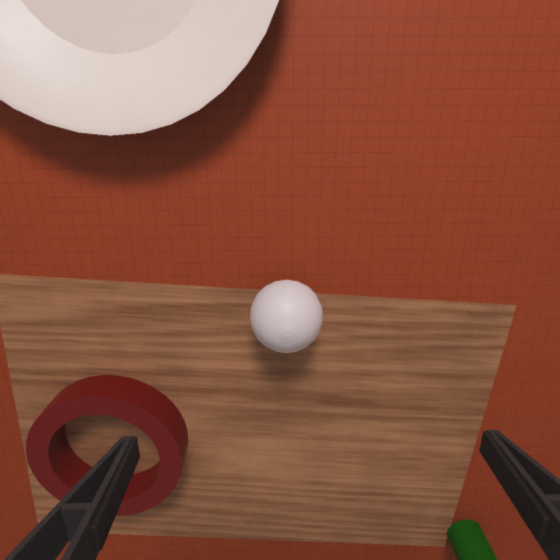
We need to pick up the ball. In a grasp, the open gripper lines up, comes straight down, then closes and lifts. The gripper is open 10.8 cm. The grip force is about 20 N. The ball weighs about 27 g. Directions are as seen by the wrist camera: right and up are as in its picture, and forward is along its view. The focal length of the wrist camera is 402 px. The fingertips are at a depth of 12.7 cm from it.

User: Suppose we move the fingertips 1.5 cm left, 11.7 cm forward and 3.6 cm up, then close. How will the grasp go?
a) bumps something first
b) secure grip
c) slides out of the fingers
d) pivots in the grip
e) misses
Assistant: b

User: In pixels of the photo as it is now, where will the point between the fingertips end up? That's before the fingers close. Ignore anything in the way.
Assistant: [271, 305]

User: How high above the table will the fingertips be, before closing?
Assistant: 1.9 cm

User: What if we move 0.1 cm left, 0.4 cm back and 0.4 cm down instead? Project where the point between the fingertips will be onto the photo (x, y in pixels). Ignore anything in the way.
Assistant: [306, 462]

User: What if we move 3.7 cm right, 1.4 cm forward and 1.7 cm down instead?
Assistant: [413, 476]

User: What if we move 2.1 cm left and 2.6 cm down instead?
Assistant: [242, 526]

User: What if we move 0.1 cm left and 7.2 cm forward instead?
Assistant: [297, 384]

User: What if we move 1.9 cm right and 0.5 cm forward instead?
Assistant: [368, 439]

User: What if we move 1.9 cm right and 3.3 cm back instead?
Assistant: [402, 500]

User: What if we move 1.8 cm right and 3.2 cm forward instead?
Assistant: [350, 410]

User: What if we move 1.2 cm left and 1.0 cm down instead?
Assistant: [271, 474]
